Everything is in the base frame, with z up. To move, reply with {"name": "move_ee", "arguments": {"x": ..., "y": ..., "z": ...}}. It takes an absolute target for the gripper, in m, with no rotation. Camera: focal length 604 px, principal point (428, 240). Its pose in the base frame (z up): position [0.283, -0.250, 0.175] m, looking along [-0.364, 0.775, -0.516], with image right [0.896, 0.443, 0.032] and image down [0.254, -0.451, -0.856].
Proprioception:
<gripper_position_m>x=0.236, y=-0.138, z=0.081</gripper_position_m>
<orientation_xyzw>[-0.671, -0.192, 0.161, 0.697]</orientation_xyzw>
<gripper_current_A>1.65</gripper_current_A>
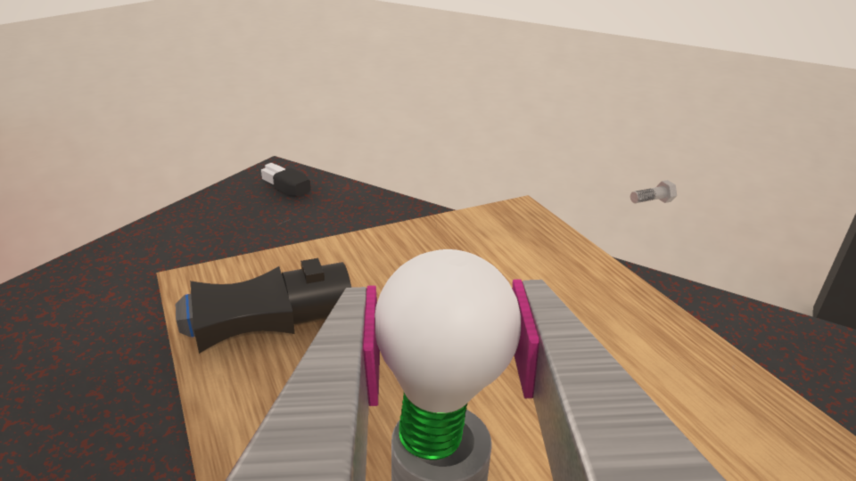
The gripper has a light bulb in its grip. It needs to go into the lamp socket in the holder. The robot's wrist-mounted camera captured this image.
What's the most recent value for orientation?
[-0.671, -0.192, 0.161, 0.697]
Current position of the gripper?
x=0.236, y=-0.138, z=0.081
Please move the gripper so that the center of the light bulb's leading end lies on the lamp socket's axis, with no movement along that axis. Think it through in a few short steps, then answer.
Now at x=0.236, y=-0.138, z=0.081
Move by x=0.003, y=0.002, z=0.000
x: 0.236 + 0.003 = 0.239
y: -0.138 + 0.002 = -0.136
z: 0.081 + 0.000 = 0.081
So: {"name": "move_ee", "arguments": {"x": 0.239, "y": -0.136, "z": 0.081}}
